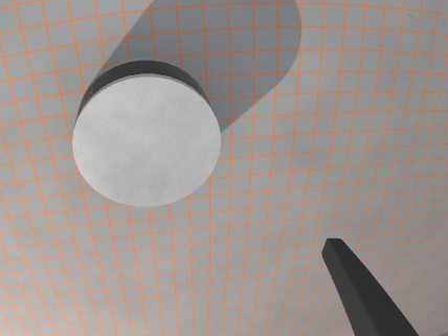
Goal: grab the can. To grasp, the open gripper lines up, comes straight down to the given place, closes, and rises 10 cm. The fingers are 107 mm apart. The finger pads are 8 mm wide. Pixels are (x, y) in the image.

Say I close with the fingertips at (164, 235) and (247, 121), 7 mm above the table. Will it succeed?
No.
